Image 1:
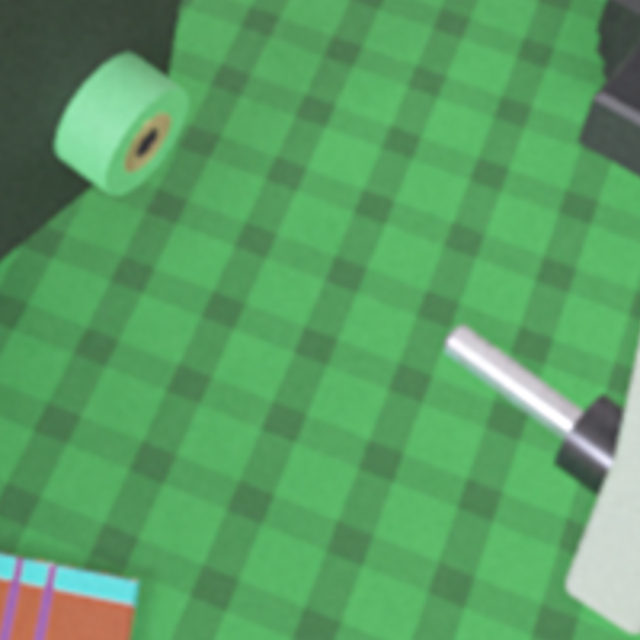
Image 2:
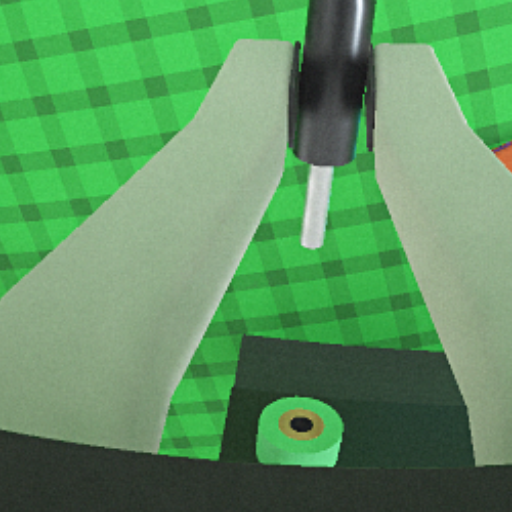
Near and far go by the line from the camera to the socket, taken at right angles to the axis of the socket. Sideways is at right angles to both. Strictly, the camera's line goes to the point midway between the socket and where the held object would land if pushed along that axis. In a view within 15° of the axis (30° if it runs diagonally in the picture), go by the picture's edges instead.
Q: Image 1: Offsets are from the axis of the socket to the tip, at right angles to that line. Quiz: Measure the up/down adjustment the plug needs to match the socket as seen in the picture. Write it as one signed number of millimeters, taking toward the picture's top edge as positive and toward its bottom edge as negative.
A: -2.8 mm

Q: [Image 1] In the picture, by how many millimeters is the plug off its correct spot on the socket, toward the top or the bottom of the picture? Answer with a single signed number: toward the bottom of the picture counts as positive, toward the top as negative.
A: -2.8 mm

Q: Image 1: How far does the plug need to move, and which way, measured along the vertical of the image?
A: 2.8 mm toward the bottom

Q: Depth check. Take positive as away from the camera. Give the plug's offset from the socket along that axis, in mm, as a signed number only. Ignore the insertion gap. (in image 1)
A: +1.4

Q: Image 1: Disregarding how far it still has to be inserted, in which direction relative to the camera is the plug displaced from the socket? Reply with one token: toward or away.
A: away
